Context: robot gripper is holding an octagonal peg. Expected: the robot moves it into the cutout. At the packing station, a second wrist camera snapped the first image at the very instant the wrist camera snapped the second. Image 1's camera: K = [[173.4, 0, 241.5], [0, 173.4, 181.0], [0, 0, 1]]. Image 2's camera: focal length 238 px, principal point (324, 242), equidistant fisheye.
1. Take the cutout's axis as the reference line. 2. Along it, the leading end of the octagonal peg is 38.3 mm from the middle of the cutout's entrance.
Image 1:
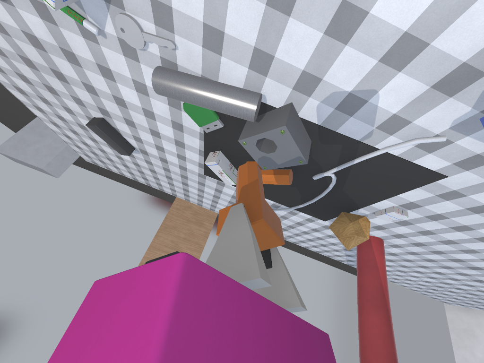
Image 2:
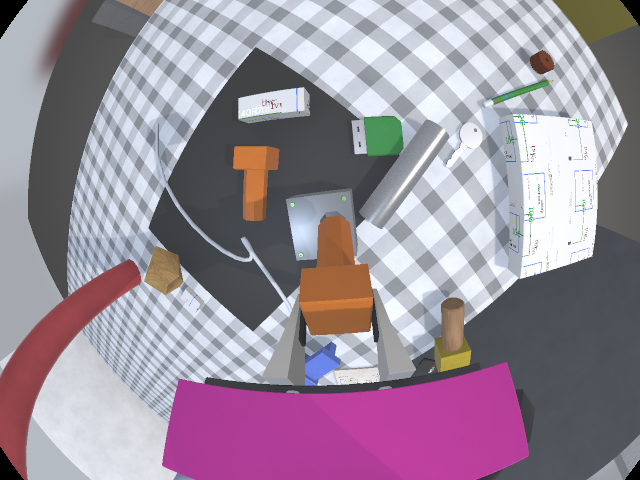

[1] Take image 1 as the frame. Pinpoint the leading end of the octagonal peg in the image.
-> (248, 172)
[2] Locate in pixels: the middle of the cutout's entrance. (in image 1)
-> (266, 146)
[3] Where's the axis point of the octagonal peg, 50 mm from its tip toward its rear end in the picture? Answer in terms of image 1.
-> (250, 214)
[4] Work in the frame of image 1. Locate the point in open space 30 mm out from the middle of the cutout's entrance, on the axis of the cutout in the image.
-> (258, 168)
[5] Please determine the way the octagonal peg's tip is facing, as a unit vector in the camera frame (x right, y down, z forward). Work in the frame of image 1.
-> [0.00, -0.67, 0.74]
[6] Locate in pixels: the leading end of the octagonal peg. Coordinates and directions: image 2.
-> (334, 229)
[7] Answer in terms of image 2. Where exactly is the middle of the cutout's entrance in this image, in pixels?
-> (333, 224)
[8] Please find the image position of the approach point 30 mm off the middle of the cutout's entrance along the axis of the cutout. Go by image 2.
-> (328, 233)
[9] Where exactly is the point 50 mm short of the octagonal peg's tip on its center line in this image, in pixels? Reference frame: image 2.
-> (337, 286)
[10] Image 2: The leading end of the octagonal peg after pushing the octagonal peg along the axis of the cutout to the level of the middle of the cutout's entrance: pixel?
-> (339, 218)
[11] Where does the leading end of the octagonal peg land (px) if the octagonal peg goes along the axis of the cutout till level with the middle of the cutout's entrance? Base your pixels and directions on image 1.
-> (259, 143)
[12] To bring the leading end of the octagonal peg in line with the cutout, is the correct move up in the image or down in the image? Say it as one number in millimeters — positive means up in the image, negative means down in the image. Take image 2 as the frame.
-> -6
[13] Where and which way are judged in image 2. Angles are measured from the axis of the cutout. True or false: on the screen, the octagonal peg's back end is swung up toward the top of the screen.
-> False
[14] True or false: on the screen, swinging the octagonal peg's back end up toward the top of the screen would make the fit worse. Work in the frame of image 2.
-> False
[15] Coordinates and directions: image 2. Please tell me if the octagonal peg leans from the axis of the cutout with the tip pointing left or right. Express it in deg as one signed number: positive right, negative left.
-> -8
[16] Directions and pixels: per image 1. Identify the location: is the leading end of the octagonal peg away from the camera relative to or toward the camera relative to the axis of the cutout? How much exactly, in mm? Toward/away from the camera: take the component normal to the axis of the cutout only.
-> Toward, 1 mm
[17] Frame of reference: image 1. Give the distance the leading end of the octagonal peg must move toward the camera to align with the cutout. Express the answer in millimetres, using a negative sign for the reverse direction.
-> -1
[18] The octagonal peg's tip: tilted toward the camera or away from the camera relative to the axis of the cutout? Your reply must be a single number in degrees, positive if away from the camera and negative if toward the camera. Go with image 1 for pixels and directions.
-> 22
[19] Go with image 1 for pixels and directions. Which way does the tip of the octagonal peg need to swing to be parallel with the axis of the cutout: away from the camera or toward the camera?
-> Toward
